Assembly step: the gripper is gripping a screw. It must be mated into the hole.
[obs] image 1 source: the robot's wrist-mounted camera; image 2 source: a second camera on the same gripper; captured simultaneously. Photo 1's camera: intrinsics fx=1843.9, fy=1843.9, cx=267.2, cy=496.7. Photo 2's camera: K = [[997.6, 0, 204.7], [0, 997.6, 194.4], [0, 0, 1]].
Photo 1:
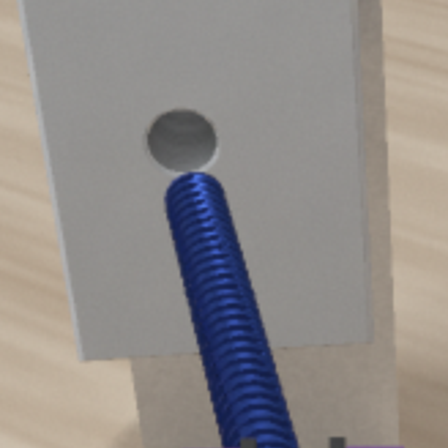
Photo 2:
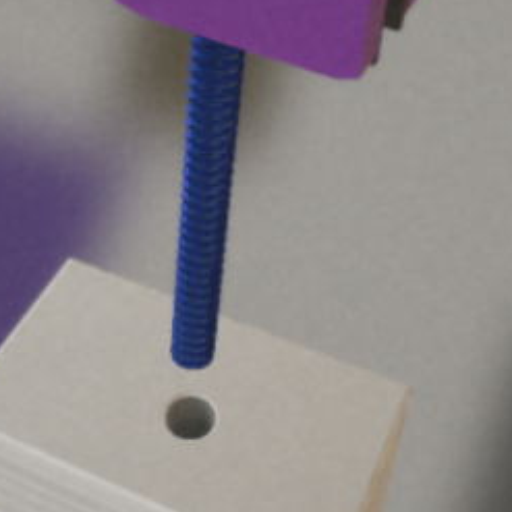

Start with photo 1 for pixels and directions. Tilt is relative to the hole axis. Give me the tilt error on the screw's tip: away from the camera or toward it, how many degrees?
Away from the camera, 2°

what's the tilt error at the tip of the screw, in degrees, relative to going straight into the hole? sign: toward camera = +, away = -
-2°

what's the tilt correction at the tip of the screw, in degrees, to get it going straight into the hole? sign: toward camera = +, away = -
+2°

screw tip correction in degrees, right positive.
9

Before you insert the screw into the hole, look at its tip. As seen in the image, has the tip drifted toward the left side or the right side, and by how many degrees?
The left side, 9 degrees

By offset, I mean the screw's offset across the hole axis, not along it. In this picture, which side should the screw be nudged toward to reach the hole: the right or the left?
It should be nudged toward the left.

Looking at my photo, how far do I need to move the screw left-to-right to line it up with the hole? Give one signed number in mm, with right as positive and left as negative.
-1.0 mm

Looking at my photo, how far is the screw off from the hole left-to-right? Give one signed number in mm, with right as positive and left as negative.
+1.0 mm
